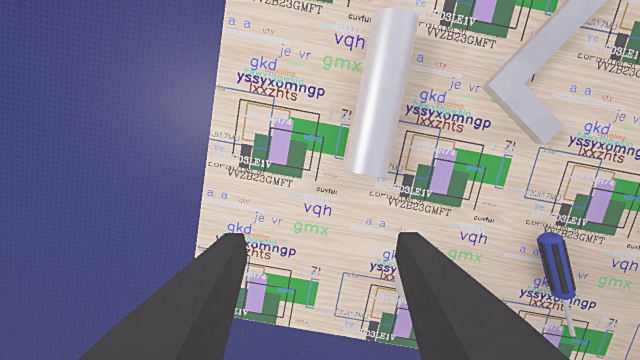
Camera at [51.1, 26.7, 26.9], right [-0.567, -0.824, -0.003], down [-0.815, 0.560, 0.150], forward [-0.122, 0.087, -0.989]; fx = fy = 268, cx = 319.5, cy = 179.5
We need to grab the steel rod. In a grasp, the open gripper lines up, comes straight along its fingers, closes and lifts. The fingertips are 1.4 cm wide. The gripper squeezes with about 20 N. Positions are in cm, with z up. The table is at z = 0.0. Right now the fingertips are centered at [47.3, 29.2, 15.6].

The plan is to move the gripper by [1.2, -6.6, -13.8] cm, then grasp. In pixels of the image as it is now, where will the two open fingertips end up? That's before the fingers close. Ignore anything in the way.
[336, 138] and [408, 138]

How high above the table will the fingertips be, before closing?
1.8 cm

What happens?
It swings in the fingers, since they grip too far from its center of mass.
